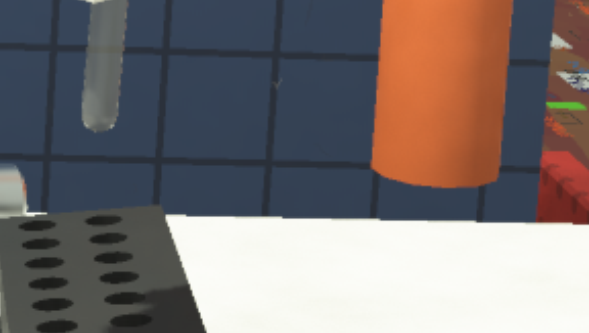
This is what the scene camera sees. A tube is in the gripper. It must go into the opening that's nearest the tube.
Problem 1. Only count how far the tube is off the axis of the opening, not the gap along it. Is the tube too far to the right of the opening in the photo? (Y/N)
N
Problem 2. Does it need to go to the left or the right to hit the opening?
right
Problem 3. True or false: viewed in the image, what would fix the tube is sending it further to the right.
True
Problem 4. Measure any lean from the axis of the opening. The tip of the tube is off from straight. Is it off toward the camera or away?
toward
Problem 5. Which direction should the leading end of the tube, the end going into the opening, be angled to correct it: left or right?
right
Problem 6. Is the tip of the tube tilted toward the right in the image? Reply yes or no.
no
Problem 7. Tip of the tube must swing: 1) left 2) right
2
